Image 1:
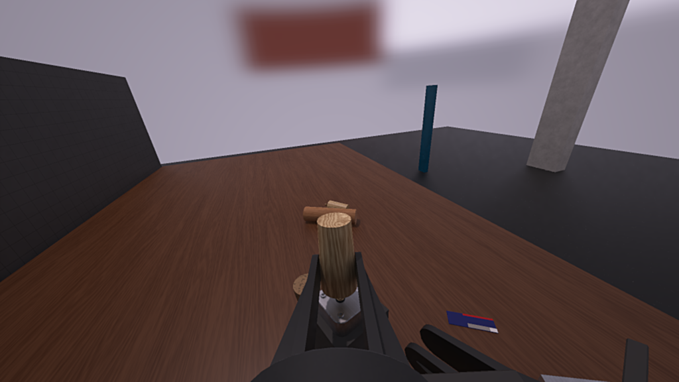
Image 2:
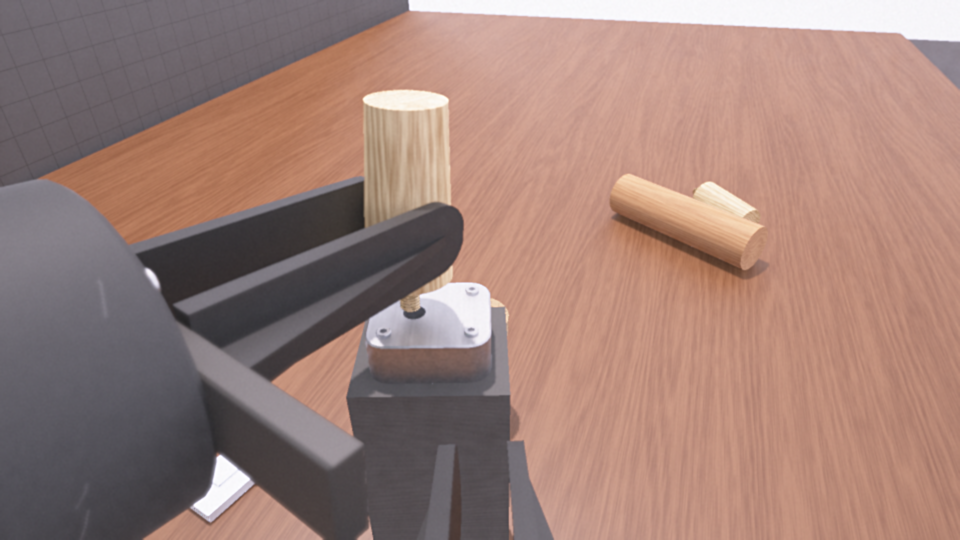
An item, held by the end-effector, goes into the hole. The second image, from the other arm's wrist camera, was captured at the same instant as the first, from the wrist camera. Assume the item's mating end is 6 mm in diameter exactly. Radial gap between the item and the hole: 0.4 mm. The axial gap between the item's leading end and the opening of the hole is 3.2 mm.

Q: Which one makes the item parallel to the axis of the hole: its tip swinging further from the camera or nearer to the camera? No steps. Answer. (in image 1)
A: Further

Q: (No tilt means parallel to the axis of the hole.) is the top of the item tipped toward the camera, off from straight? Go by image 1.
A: no

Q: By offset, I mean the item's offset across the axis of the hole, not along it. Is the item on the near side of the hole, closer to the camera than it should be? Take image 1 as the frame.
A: Yes

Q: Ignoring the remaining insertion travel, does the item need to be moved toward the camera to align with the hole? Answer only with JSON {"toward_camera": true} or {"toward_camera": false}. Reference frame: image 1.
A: {"toward_camera": false}
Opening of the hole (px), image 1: [340, 298]
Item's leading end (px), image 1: [340, 297]
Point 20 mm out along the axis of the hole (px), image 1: [338, 277]
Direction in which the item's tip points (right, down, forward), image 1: [0.07, 0.95, 0.31]
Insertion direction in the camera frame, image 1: [0.06, 0.91, 0.41]
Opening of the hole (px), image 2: [414, 312]
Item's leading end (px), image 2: [410, 306]
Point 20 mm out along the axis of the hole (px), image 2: [408, 254]
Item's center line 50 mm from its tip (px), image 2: [406, 136]
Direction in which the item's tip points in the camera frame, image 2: [-0.04, 0.88, 0.47]
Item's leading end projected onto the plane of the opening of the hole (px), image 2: [410, 315]
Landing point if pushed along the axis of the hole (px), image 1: [340, 300]
